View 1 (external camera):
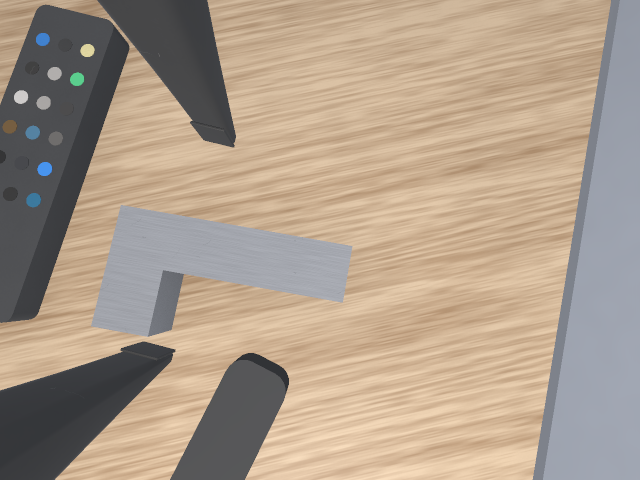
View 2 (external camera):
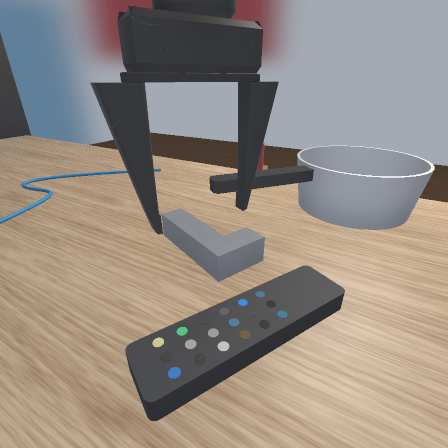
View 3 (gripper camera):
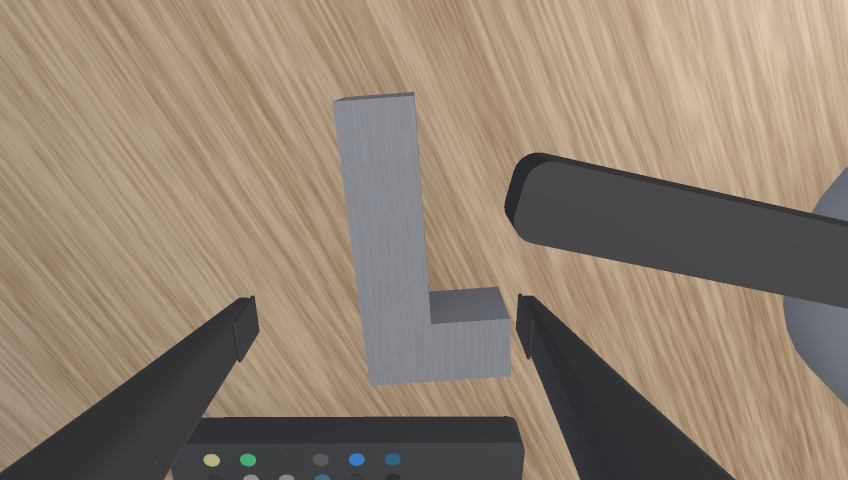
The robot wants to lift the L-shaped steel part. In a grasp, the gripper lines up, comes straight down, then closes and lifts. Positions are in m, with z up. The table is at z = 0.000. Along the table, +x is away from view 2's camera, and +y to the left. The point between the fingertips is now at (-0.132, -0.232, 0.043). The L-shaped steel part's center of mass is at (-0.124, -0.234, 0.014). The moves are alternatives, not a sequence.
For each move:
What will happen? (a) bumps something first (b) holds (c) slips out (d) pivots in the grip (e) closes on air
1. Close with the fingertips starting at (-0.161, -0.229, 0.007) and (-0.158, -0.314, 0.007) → c
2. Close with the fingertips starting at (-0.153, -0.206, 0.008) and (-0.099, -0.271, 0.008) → b
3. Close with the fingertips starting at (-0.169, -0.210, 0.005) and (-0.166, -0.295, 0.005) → c
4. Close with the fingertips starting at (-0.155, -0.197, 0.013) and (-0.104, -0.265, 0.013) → b
